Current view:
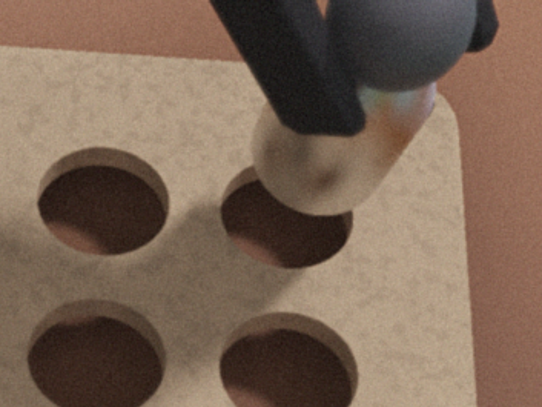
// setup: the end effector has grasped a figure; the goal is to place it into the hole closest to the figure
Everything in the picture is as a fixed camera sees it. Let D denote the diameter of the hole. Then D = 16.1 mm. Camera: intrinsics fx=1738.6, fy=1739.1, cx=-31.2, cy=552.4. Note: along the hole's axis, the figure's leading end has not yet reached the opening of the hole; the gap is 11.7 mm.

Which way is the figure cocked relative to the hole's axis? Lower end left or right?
Left
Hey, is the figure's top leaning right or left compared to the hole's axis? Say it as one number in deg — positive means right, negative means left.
6.1
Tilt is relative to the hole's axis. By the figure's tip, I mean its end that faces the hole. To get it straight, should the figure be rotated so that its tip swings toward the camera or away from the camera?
Toward the camera
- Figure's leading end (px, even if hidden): [318, 151]
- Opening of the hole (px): [286, 213]
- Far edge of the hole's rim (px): [303, 162]
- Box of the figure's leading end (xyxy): [254, 91, 382, 212]
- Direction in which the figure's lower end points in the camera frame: [-0.05, 0.18, 0.98]
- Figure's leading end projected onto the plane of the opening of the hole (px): [298, 213]
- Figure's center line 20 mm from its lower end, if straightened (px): [357, 30]
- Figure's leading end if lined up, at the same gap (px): [306, 151]
